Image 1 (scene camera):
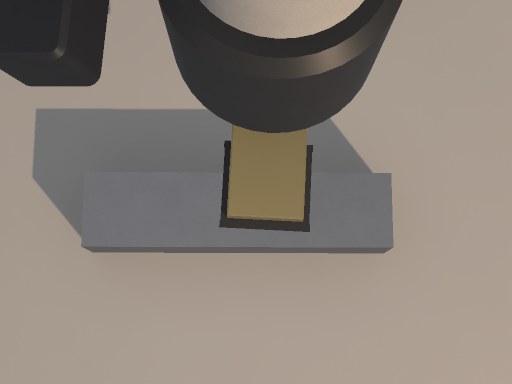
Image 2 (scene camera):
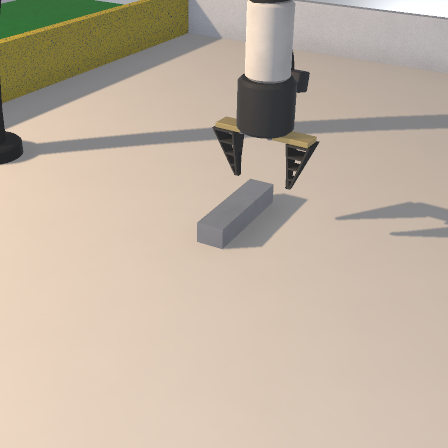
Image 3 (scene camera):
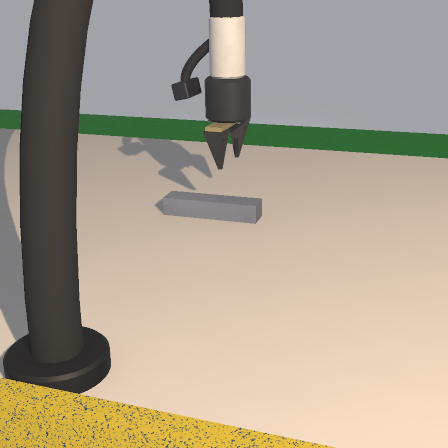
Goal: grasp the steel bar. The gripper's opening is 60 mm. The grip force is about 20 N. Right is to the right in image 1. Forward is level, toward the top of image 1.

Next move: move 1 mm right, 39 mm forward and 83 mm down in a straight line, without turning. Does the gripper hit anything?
Yes.
